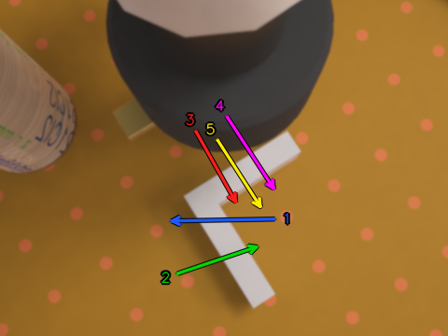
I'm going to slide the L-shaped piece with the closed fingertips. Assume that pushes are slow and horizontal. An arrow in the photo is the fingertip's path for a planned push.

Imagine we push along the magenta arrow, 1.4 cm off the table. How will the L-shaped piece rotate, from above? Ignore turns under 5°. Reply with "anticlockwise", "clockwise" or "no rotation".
clockwise
